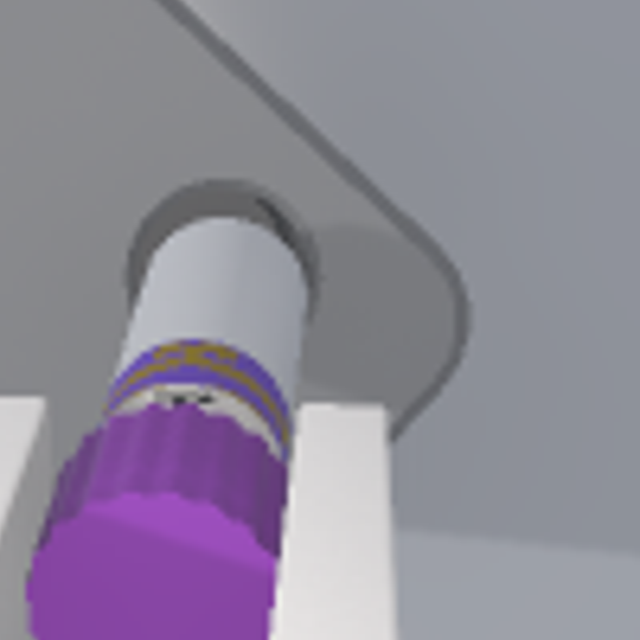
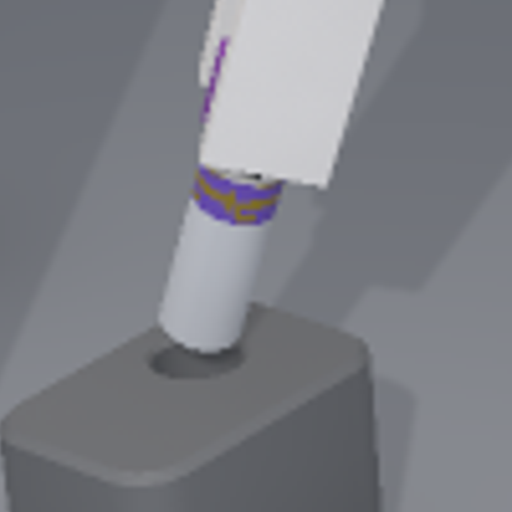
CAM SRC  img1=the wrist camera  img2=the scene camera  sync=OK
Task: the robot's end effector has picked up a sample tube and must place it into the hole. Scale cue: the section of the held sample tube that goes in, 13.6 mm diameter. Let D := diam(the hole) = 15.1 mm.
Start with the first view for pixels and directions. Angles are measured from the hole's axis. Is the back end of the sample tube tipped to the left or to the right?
left

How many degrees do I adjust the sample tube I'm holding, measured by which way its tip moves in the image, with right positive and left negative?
-10°

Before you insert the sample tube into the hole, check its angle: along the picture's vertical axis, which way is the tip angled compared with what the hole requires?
Up
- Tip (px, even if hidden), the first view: [226, 289]
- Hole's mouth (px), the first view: [224, 277]
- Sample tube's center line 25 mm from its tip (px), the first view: [198, 418]
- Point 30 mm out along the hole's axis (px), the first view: [258, 310]
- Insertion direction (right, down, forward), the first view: [-0.15, -0.18, 0.97]
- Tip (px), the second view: [198, 329]
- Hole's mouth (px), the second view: [197, 355]
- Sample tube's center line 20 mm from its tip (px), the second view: [225, 230]
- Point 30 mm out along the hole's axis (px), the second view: [180, 188]
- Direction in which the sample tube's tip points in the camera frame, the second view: [-0.19, 0.75, 0.63]
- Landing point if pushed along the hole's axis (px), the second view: [201, 355]
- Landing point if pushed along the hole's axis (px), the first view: [222, 285]
